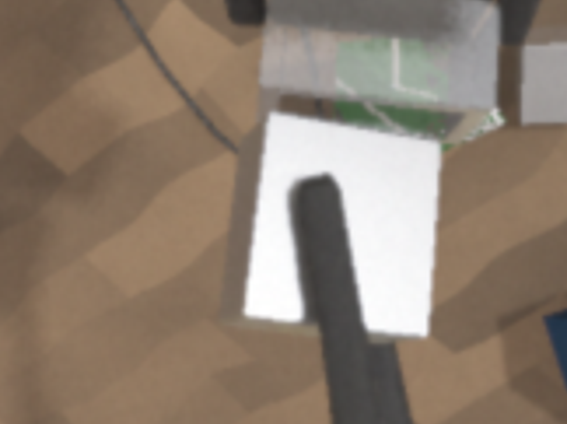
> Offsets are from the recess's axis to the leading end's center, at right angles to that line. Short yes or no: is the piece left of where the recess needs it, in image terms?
Yes
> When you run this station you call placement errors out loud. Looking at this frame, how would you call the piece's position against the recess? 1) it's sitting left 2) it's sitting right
1
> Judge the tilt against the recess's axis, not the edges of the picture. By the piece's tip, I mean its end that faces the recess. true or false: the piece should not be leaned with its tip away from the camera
true
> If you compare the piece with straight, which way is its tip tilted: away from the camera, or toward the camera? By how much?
Away from the camera, 3 degrees
